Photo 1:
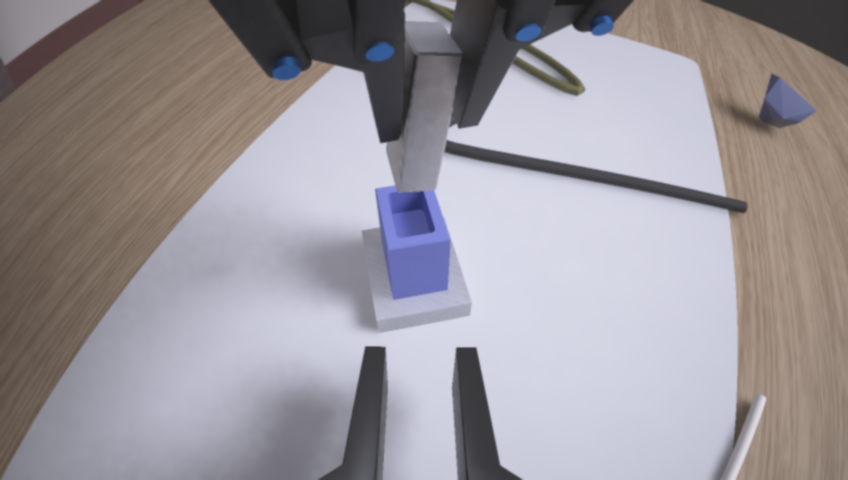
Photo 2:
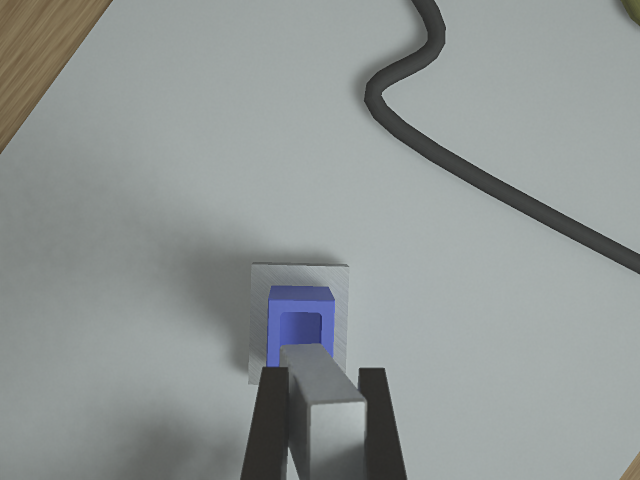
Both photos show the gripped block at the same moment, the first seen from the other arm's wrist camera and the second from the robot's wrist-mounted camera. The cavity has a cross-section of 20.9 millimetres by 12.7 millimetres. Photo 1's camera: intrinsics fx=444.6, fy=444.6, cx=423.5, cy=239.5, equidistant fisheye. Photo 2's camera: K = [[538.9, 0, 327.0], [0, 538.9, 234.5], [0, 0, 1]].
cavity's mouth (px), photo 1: (410,211)
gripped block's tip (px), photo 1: (409,169)
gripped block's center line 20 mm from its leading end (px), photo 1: (418,112)
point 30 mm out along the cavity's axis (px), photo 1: (407,139)
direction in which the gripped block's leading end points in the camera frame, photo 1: [-0.13, 0.65, 0.75]
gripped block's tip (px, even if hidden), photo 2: (300,380)
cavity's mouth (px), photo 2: (300,346)
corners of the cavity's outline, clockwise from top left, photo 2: (280,311), (322,312), (320,380), (278,380)
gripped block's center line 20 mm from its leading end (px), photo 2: (315,408)
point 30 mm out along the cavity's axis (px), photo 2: (302,377)
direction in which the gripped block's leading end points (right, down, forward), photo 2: [-0.21, -0.05, 0.98]
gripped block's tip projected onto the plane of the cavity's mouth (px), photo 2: (299,358)
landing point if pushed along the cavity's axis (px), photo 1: (412,219)
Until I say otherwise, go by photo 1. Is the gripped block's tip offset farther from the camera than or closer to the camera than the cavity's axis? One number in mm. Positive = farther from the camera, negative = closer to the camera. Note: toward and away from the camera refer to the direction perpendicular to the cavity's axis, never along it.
-4
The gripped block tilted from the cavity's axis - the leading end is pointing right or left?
left
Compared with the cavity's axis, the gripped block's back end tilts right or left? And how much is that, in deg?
8° right
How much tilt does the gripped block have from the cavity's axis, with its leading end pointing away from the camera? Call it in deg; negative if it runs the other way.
-1
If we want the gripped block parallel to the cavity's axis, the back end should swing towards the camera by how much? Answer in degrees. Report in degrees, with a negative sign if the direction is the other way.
1
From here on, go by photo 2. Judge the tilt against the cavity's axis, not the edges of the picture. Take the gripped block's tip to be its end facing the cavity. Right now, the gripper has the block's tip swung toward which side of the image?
Left
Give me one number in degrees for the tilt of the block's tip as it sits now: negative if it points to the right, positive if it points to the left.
+8°
